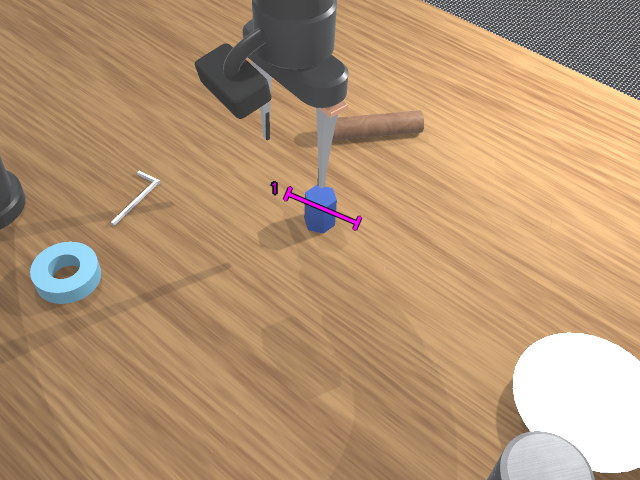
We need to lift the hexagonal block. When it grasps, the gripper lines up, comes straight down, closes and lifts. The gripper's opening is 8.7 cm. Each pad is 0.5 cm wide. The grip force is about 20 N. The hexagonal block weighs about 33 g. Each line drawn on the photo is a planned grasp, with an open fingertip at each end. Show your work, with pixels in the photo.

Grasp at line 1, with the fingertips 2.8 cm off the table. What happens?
Open fingertips: (287, 193) and (357, 223)
Way in: clear.
The fingers overlap it by 1.4 cm from their tips.
Width at the pads: 3.3 cm
Once gripped, the pads press on it about 10° from head-on.
Weight: about 33 g
Center of mass: (320, 209), 0.4 cm horizontally from the middle of where it's gripped
The pads can hold that.
Answer: It's held firmly, and lifts cleanly.
